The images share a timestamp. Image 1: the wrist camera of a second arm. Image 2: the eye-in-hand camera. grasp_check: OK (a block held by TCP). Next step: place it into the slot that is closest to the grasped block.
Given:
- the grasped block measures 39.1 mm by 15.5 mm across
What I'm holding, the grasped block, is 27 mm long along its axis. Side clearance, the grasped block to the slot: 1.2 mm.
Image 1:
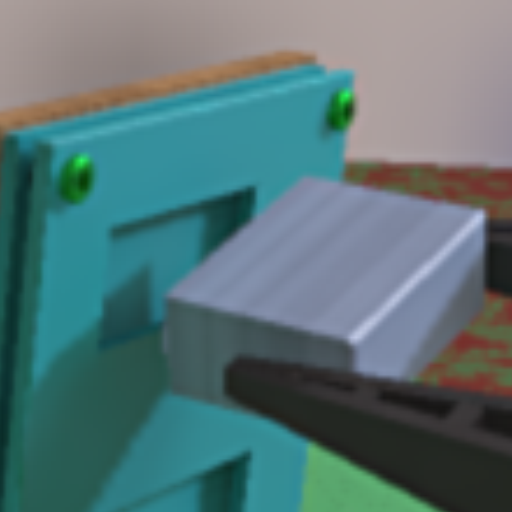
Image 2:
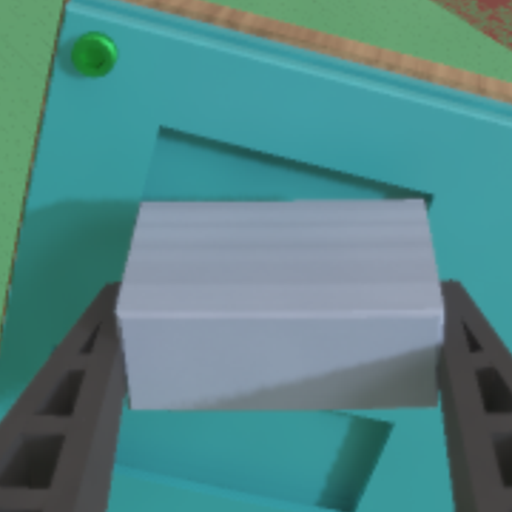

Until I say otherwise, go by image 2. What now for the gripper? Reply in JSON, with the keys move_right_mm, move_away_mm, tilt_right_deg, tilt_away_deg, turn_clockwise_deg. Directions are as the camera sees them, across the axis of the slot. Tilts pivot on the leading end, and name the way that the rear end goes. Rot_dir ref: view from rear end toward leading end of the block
{"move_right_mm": -0.2, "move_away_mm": -0.6, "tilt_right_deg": 0, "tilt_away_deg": 0, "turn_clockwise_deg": 17}

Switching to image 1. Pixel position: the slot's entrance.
x=180, y=265

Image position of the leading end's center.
x=235, y=281

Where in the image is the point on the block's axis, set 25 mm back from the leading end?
x=405, y=320

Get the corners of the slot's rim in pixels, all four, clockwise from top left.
x=110, y=227, x=257, y=184, x=243, y=300, x=97, y=353

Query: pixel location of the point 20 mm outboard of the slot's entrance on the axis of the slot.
x=310, y=296

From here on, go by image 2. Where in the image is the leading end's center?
x=283, y=246

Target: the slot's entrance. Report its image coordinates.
x=282, y=212

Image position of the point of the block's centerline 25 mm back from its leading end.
x=280, y=354

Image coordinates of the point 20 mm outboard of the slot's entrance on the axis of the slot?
x=280, y=288

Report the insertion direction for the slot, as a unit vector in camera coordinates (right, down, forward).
[-0.01, -0.41, 0.91]

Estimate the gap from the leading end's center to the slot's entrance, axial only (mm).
9 mm

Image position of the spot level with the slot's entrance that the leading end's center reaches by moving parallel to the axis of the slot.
x=284, y=215

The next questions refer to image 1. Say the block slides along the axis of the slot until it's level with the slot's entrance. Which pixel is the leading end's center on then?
x=181, y=268

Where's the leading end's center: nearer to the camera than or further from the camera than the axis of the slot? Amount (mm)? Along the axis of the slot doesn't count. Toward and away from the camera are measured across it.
0 mm
